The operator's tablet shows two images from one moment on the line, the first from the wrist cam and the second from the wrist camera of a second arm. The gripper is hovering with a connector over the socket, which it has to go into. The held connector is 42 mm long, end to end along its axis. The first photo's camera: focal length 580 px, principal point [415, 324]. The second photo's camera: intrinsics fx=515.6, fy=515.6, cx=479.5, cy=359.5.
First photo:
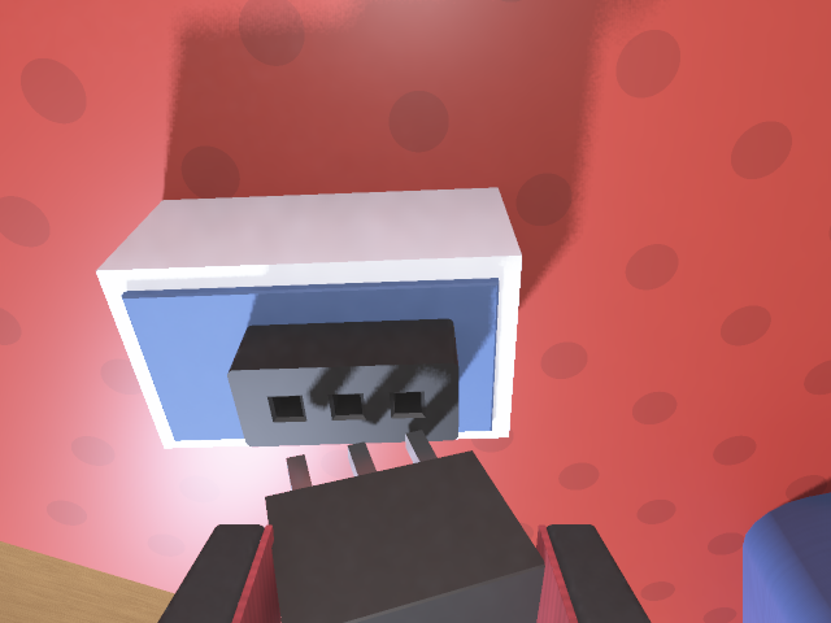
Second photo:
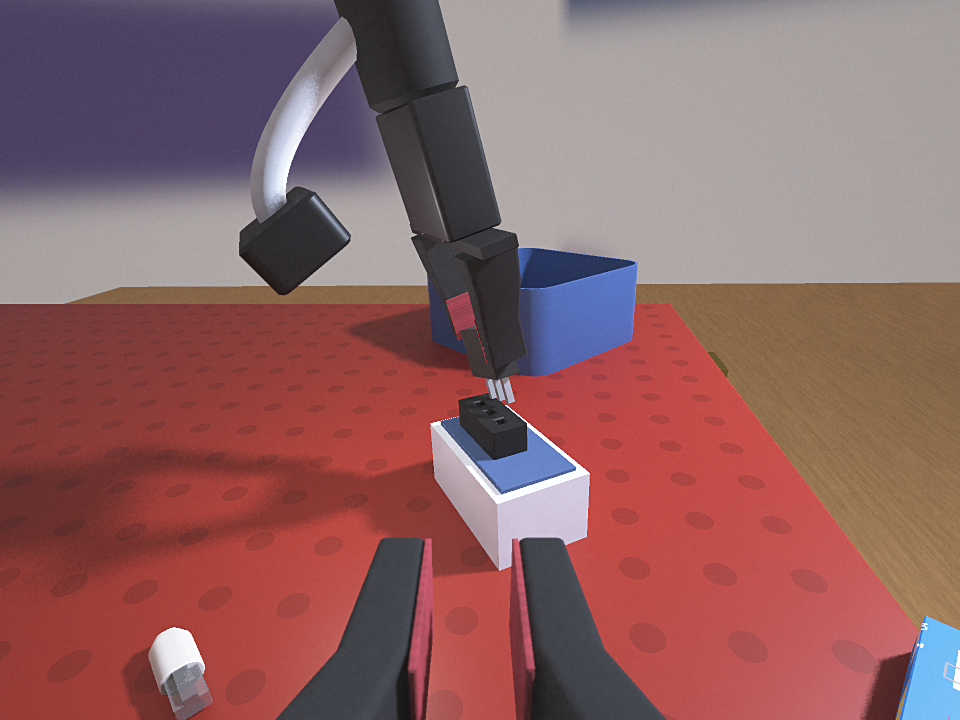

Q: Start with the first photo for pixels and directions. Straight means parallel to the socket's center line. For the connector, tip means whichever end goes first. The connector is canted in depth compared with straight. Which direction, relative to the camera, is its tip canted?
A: Away from the camera

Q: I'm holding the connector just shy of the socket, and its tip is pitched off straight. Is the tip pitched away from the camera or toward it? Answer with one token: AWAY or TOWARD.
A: AWAY

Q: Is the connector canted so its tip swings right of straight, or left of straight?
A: Left

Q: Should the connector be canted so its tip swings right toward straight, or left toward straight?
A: Right

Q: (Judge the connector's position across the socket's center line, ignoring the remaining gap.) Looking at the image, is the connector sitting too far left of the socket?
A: No

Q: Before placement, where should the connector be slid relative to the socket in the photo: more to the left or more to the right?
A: It should be slid more to the left.

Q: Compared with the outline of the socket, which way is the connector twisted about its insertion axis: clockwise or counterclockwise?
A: It's twisted clockwise.

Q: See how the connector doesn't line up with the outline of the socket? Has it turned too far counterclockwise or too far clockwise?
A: clockwise

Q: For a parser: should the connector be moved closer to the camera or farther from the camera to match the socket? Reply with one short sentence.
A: It should be moved closer to the camera.

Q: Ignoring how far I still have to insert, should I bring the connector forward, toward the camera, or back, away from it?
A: I should bring it forward.
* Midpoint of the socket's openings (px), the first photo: [347, 407]
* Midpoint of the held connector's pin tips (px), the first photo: [356, 450]
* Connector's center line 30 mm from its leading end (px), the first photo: [400, 567]
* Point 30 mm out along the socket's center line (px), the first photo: [330, 536]
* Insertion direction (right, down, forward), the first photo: [-0.01, -0.55, 0.83]
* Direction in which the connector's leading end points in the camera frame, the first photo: [-0.31, -0.42, 0.85]
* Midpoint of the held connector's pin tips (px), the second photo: [502, 399]
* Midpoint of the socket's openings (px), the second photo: [491, 411]
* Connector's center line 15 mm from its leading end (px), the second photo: [494, 373]
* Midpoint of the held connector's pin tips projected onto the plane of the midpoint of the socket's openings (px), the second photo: [502, 407]
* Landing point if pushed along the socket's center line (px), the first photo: [358, 434]
